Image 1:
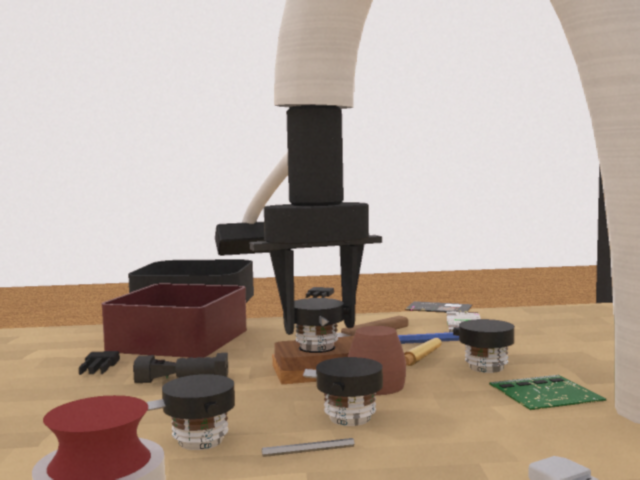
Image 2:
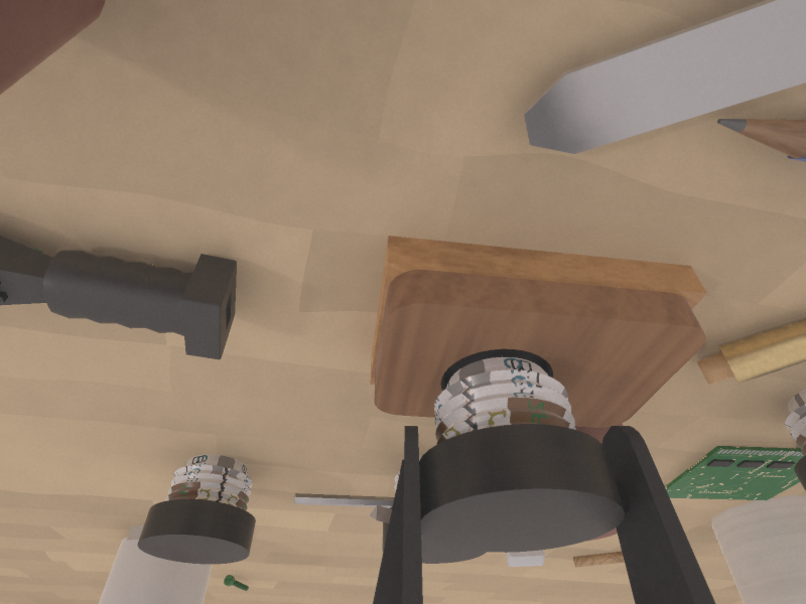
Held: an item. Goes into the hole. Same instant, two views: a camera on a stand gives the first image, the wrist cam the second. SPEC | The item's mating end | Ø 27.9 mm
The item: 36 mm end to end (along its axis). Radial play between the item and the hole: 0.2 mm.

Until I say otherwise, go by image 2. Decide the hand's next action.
It's lined up and straight, so slide it straight in.
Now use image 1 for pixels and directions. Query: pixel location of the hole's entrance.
(317, 347)
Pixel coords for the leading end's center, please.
(316, 346)
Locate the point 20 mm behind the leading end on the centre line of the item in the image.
(316, 322)
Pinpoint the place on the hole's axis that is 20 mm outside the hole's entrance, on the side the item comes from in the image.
(316, 323)
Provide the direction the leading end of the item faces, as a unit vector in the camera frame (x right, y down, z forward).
[0.02, 0.99, 0.12]
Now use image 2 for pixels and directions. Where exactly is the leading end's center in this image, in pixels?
(496, 385)
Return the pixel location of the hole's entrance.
(496, 381)
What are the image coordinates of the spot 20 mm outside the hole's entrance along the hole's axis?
(507, 451)
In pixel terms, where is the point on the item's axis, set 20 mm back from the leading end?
(507, 456)
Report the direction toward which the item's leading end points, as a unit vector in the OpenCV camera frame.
[0.00, -0.75, 0.66]
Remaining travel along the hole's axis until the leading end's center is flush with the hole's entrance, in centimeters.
0.11 cm
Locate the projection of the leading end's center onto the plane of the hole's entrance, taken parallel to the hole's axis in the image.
(496, 381)
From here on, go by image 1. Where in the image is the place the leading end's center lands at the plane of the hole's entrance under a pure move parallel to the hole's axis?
(316, 347)
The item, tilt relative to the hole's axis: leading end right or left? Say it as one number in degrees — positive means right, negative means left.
0
